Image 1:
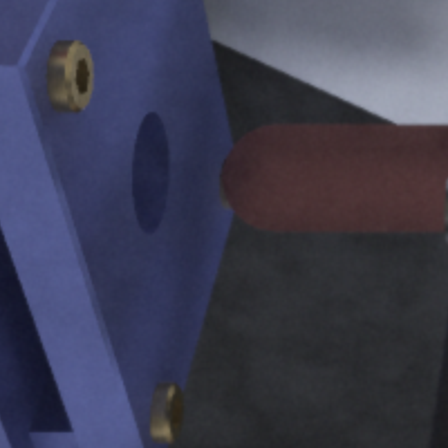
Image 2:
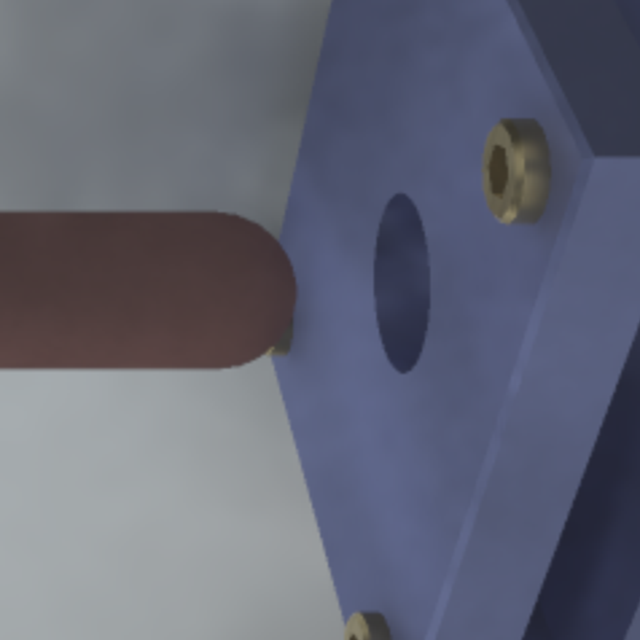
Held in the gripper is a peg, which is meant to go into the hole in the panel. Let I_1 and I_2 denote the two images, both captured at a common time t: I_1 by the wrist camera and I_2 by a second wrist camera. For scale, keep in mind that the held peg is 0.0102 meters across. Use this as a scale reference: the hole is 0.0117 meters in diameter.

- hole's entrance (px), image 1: [151, 172]
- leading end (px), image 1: [224, 177]
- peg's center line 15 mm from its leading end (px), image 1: [382, 177]
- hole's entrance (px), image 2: [400, 282]
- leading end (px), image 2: [292, 290]
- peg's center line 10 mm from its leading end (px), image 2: [138, 290]
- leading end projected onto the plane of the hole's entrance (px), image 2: [403, 290]
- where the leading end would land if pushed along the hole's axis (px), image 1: [149, 177]
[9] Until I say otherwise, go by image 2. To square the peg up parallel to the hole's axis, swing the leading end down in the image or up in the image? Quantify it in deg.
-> 0°
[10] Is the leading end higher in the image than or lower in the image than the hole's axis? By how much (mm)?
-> 0.5 mm lower
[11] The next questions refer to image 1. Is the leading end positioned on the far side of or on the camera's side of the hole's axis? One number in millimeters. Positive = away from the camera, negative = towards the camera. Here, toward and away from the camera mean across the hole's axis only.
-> -0.5
